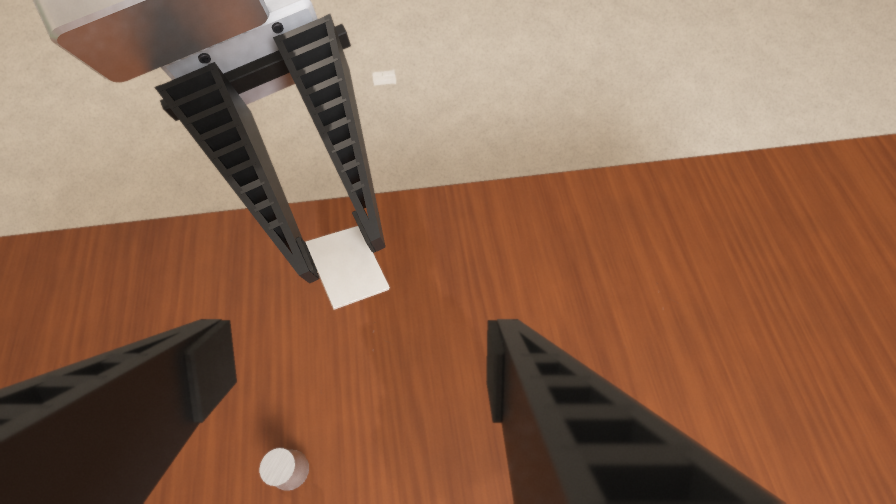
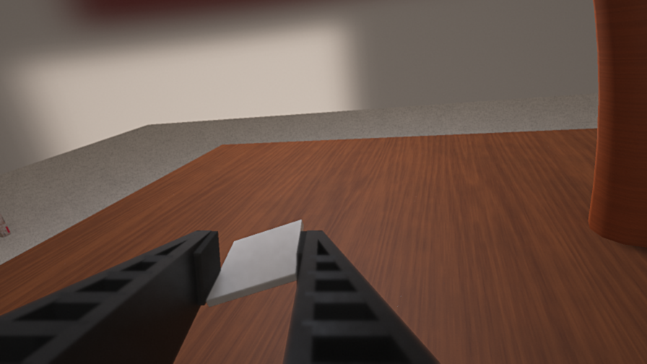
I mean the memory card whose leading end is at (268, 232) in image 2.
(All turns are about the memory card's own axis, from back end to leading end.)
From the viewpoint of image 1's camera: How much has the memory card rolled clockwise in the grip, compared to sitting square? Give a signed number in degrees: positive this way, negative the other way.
19
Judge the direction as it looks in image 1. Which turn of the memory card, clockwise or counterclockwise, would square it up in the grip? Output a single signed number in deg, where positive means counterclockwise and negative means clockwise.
19
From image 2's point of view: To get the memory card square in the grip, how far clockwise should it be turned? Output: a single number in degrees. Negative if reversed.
19
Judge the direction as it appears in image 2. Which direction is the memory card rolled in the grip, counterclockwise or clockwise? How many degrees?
19° counterclockwise
